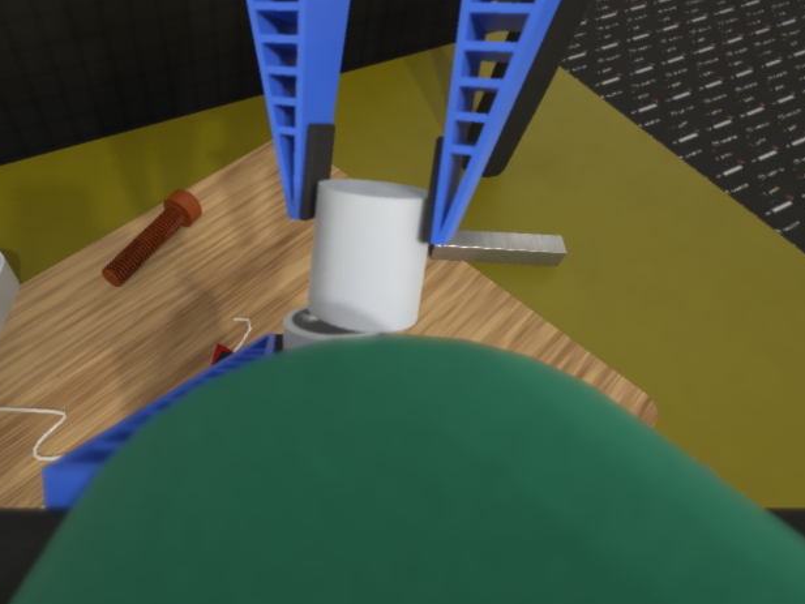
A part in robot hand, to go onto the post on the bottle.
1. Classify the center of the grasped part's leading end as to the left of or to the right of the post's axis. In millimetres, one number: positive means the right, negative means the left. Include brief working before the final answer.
Leading end at (361, 311), post at (330, 319)
Gap along the axis ≈ 1.1 mm
Pushed straight on, it lands at (361, 315)
Its miss has a component of 30.4 px to the right
Scale that way ≈ 4.31 px/mm
Offset = 30.4 / 4.31 = 7.1 mm
=> +7.1

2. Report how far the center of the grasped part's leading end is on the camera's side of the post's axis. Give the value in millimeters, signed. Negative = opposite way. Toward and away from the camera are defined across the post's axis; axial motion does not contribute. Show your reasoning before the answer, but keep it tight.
Leading end at (361, 311), post at (330, 319)
Gap along the axis ≈ 1.1 mm
Pushed straight on, it lands at (361, 315)
Its miss has a component of 5.1 px further from the camera
Scale that way ≈ 1.56 px/mm
Offset = 5.1 / 1.56 = 3.3 mm
=> -3.3

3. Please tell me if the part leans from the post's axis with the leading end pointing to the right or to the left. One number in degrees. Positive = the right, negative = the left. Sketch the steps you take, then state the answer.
Leading end at (361, 311)
20 mm back along its center line: (371, 228)
If it were straight, that would be at (364, 227)
The difference has a component of 7.0 px to the right
At about 4.48 px/mm, that's 7.0 / 4.48 = 1.6 mm
Its tail end leans asin(1.6 / 20) = 5° that way, so its leading end points to the left
=> -5

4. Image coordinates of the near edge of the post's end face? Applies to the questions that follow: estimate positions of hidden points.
(328, 337)

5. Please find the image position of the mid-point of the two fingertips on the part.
(370, 226)

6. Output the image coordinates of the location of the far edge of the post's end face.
(332, 303)

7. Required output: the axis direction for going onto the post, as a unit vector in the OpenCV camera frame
[0.00, 0.96, 0.27]
